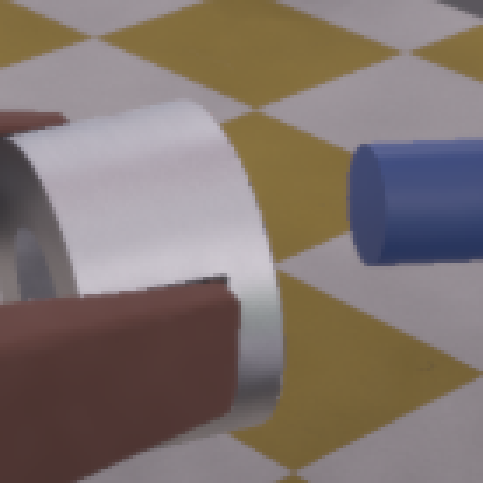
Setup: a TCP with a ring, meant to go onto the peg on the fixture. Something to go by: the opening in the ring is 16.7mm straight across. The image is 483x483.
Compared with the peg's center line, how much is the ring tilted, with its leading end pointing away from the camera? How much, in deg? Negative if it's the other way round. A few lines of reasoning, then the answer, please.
Leading end at (219, 261)
10 mm back along its center line: (131, 281)
If it were straight, that would be at (128, 265)
The difference has a component of 1.2 px closer to the camera
At about 1.99 px/mm, that's 1.2 / 1.99 = 0.6 mm
Its rear end leans asin(0.6 / 10) = 3° that way, so its leading end points farther from the camera
Final answer: 3
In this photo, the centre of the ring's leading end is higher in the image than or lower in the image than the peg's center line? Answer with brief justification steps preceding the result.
Leading end at (219, 261), peg at (366, 204)
Gap along the axis ≈ 17.6 mm
Pushed straight on, it lands at (378, 253)
Its miss has a component of 49.6 px down in the image
Scale that way ≈ 9.16 px/mm
Offset = 49.6 / 9.16 = 5.4 mm
Final answer: lower
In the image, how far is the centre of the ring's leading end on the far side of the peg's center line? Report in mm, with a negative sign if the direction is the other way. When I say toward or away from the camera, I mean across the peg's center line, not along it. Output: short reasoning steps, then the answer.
Leading end at (219, 261), peg at (366, 204)
Gap along the axis ≈ 17.6 mm
Pushed straight on, it lands at (378, 253)
Its miss has a component of 9.0 px closer to the camera
Scale that way ≈ 2.89 px/mm
Offset = 9.0 / 2.89 = 3.1 mm
Final answer: -3.1
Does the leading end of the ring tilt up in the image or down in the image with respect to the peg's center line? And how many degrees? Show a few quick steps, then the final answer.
Leading end at (219, 261)
10 mm back along its center line: (131, 281)
If it were straight, that would be at (128, 265)
The difference has a component of 15.9 px down in the image
At about 9.34 px/mm, that's 15.9 / 9.34 = 1.7 mm
Its rear end leans asin(1.7 / 10) = 10° that way, so its leading end points up in the image
Final answer: up, 10°
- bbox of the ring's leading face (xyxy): [159, 98, 286, 423]
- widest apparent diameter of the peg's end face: 123 px
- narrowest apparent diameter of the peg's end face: 38 px
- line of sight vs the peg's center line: 72°
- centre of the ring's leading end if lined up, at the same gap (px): (209, 211)
